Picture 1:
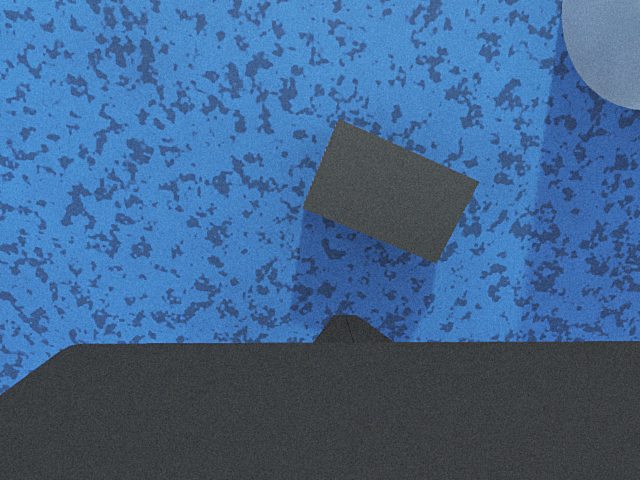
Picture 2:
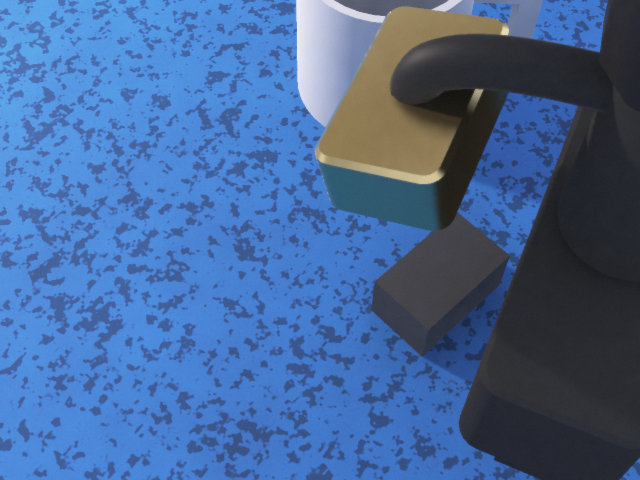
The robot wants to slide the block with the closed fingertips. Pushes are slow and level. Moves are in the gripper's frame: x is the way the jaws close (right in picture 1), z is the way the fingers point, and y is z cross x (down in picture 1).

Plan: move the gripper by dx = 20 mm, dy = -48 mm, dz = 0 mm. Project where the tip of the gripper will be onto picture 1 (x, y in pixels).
(404, 200)

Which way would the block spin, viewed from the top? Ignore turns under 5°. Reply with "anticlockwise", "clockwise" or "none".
anticlockwise
